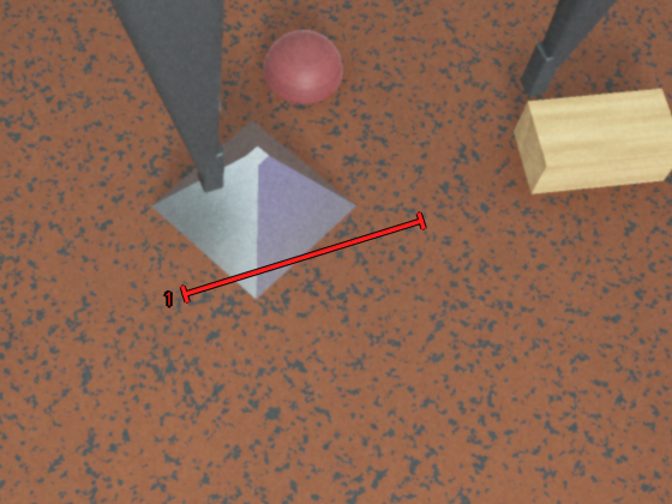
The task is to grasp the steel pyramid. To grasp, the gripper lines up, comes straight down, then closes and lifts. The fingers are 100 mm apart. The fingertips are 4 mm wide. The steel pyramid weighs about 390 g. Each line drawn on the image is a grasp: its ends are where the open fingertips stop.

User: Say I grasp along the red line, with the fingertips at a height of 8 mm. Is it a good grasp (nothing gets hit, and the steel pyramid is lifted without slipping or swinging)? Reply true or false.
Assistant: false
